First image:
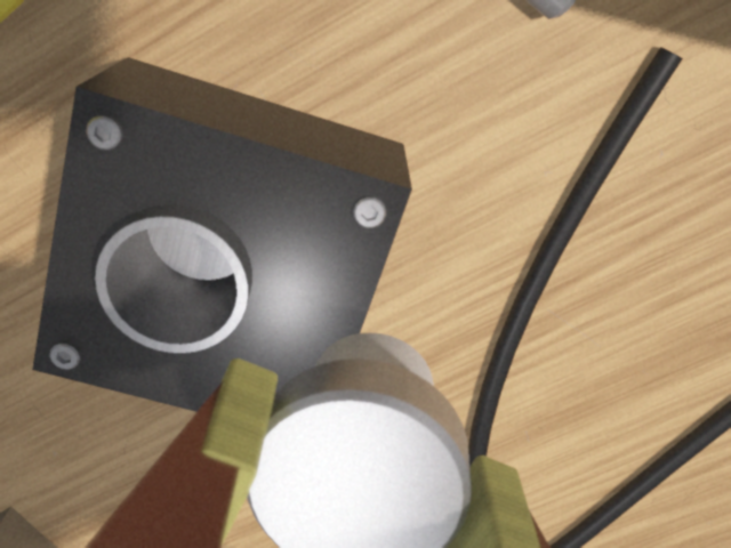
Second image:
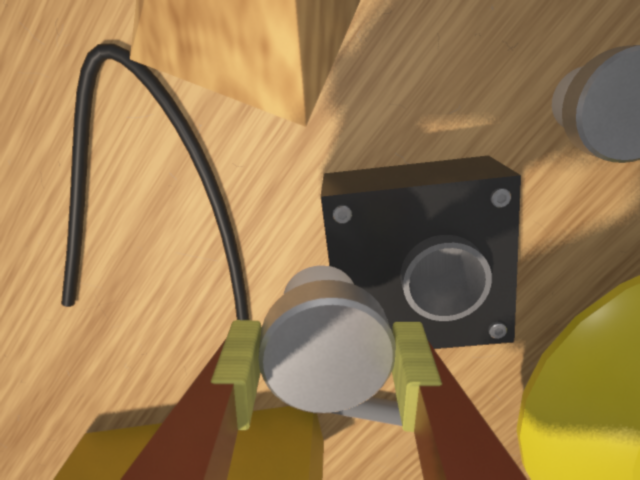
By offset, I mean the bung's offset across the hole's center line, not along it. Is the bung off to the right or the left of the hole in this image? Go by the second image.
The left
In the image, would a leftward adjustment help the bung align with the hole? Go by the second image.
No
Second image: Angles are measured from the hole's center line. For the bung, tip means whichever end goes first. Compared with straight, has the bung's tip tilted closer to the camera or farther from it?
Closer to the camera.
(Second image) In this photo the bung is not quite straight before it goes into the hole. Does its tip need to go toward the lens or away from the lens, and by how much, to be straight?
Away from the lens, 2°
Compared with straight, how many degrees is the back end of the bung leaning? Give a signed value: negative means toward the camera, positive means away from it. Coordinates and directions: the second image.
+2°
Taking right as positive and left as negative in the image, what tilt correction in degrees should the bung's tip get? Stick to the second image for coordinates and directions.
6°
